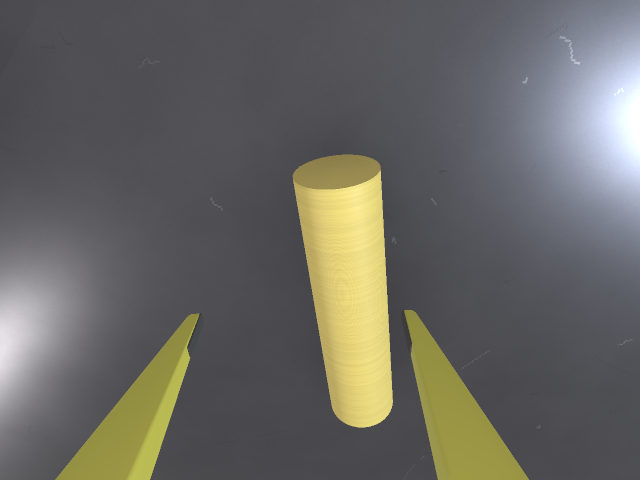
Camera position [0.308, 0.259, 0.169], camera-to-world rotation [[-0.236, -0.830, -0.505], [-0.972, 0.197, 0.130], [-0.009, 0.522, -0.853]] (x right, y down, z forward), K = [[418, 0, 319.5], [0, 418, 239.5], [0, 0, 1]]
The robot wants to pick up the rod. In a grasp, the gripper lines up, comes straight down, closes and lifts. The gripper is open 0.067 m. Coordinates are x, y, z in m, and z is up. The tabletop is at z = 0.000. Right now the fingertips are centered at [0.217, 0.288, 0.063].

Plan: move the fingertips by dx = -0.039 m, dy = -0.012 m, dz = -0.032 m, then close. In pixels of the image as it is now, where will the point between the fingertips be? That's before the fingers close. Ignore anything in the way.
[353, 327]

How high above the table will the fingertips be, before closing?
0.030 m

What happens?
It slips out of the fingers as they lift.

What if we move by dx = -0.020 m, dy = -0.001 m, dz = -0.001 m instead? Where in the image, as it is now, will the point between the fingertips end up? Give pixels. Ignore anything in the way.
[320, 354]

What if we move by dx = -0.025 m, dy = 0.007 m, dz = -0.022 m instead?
[304, 328]
